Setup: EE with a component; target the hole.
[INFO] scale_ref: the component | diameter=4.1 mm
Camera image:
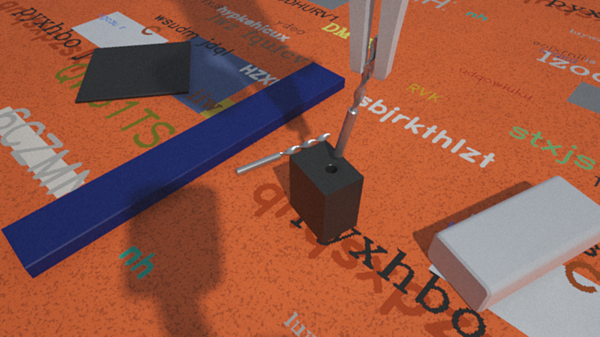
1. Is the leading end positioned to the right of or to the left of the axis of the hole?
Right
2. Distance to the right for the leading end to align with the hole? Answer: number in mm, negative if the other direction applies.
-2.1
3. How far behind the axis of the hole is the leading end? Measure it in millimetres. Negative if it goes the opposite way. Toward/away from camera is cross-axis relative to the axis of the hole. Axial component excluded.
4.9
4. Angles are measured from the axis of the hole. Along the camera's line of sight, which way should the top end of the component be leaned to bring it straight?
Away from the camera
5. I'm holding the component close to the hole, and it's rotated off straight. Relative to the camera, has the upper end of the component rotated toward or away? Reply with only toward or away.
toward
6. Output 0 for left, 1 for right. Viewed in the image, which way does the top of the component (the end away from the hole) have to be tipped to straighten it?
0
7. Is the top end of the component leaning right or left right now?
Right
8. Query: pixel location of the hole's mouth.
(331, 168)
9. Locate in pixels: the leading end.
(337, 154)
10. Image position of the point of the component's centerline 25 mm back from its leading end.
(353, 110)
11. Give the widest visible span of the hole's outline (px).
12
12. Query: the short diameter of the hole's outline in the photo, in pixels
8
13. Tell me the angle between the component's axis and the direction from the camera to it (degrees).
44
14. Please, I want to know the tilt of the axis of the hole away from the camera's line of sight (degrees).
45
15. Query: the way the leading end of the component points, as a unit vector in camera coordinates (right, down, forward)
[-0.16, 0.63, 0.76]
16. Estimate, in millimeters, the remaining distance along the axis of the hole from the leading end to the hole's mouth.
3.7 mm
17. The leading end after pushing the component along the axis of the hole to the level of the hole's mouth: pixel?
(337, 161)
